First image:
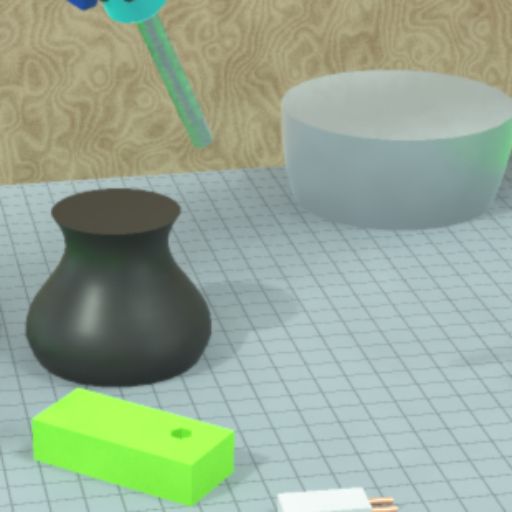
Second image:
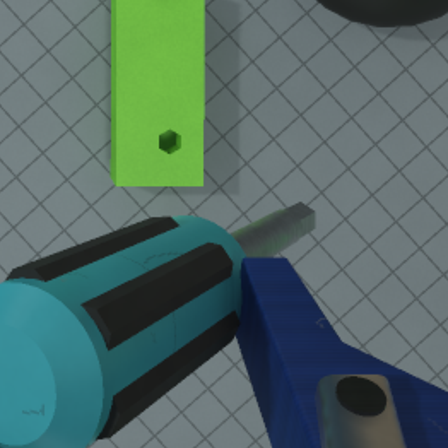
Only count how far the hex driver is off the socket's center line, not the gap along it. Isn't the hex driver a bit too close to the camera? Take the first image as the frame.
No
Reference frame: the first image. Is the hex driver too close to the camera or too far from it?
Too far
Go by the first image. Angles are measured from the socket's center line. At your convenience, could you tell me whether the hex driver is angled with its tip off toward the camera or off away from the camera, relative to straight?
Away
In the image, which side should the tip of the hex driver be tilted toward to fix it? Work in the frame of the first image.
Left
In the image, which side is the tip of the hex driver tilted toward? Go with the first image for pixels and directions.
Right
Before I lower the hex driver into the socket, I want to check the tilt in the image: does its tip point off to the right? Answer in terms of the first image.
Yes
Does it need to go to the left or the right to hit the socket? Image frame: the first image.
left
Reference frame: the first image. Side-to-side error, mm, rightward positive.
6.3 mm
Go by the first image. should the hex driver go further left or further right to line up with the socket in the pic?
further left
